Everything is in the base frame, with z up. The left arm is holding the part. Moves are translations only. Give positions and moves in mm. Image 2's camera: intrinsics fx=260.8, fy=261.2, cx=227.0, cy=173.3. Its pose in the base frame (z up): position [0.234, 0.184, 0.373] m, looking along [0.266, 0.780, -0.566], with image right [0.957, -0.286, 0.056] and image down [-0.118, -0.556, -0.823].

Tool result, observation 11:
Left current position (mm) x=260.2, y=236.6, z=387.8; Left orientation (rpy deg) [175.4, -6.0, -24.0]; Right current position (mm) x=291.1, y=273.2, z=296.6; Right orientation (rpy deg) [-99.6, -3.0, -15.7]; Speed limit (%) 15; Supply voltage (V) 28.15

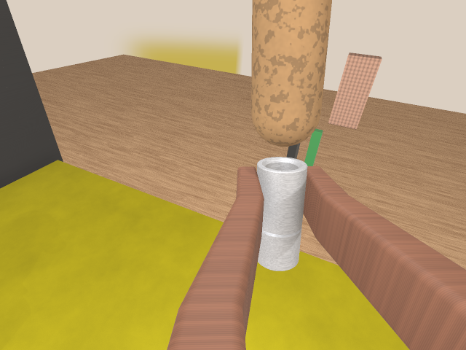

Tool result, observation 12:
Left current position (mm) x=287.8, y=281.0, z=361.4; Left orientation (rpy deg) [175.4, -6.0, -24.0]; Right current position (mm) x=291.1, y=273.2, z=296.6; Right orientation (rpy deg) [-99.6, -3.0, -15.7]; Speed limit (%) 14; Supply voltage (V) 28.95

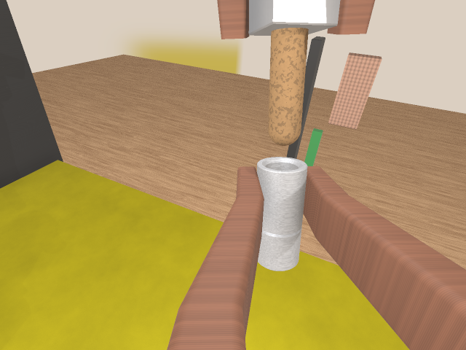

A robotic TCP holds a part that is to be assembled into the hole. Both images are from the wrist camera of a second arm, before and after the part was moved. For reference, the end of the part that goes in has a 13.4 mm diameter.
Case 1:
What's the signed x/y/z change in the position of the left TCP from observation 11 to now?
x=27.6, y=44.4, z=-26.4
